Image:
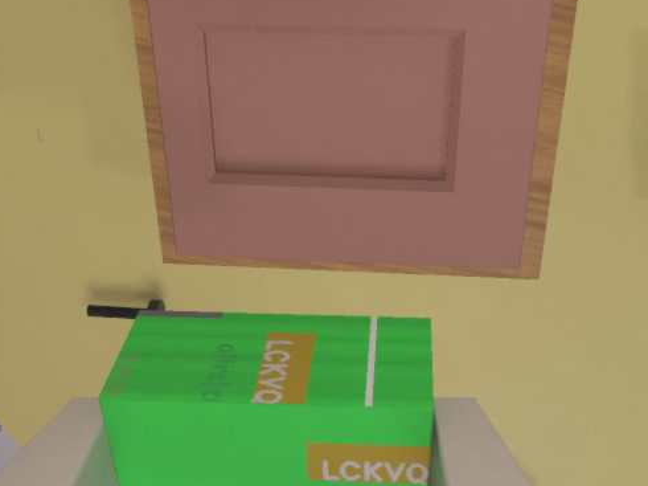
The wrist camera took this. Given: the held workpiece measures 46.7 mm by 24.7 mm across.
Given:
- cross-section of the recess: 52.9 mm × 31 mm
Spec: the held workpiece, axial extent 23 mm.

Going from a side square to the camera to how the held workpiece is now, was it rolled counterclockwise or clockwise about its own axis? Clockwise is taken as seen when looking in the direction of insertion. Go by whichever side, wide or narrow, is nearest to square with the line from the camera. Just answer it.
Counterclockwise

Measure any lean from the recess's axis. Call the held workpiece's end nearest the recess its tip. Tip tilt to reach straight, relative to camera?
3° away from the camera.

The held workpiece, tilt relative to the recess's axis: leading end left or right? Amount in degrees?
3° left

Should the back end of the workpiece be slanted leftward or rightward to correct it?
It should be slanted leftward.

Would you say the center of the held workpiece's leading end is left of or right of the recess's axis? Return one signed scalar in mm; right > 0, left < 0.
7.5

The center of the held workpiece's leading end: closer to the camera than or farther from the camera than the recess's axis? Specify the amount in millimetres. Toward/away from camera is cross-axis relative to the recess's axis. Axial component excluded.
23.4 mm farther

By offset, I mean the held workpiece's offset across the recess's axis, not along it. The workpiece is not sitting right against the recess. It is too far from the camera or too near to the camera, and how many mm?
Too far from the camera, by 23.4 mm.

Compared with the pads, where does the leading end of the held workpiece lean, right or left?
Right

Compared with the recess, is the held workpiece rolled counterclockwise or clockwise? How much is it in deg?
0°

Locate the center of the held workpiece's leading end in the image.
(288, 375)

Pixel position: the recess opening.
(327, 111)

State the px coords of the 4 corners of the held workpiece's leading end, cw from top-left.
(140, 309), (431, 316), (424, 435), (161, 426)

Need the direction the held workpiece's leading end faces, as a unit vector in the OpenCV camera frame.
[0.06, -0.60, 0.80]

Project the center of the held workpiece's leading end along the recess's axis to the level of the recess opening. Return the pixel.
(330, 217)
